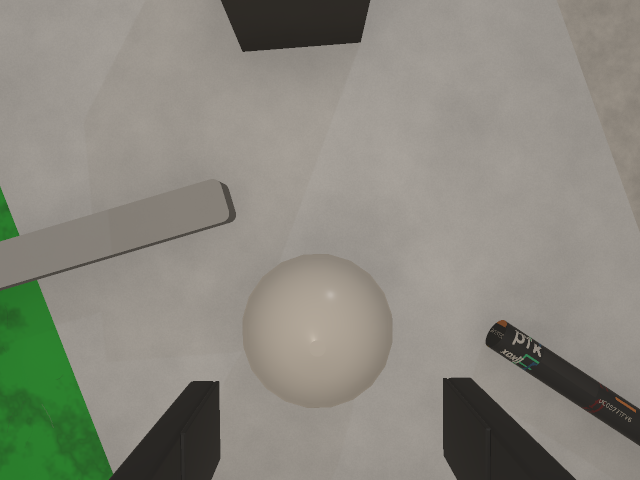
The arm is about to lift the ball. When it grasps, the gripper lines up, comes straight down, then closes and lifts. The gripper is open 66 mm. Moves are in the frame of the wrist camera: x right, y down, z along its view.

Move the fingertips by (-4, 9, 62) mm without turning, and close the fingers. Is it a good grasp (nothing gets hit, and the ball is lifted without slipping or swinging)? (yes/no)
yes

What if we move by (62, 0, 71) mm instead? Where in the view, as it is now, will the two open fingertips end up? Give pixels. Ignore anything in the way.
(391, 355) and (534, 353)

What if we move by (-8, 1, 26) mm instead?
(214, 391) and (399, 389)

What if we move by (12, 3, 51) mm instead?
(278, 375) and (437, 373)
